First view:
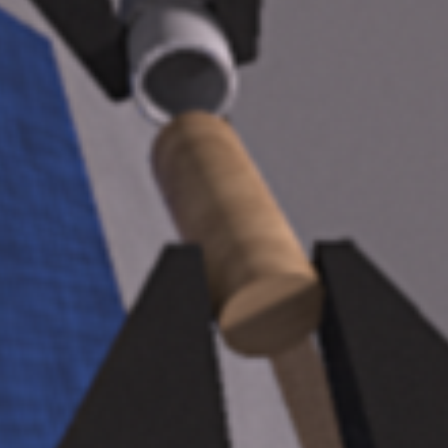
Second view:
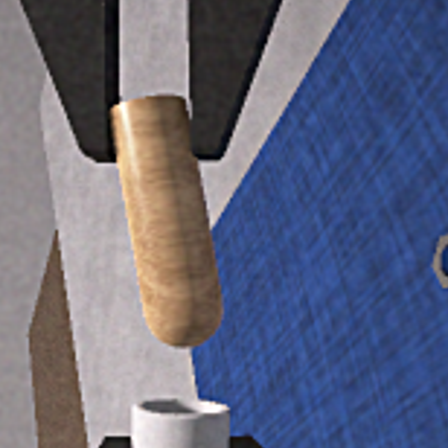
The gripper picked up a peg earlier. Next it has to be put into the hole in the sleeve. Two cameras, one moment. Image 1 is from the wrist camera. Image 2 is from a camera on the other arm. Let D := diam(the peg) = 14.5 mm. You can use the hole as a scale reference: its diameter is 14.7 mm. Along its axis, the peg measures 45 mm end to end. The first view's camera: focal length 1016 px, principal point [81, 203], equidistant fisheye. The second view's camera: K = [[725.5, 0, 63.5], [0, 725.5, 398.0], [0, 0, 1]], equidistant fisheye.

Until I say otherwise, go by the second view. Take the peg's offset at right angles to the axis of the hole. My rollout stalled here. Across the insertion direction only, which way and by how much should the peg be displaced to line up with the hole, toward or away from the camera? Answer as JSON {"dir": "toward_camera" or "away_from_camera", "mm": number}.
{"dir": "toward_camera", "mm": 2.8}
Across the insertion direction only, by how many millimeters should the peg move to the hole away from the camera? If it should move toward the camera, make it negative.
-2.8 mm
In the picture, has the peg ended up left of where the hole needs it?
No
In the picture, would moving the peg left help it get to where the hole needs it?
Yes
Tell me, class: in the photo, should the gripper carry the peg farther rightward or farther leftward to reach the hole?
It should carry it farther leftward.
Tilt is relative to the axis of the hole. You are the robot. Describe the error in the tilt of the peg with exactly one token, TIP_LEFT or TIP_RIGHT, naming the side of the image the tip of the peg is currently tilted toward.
TIP_RIGHT
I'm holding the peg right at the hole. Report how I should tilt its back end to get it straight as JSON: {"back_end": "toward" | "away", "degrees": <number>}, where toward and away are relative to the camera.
{"back_end": "toward", "degrees": 2}
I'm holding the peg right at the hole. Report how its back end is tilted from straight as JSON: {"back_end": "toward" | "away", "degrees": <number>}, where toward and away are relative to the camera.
{"back_end": "away", "degrees": 2}
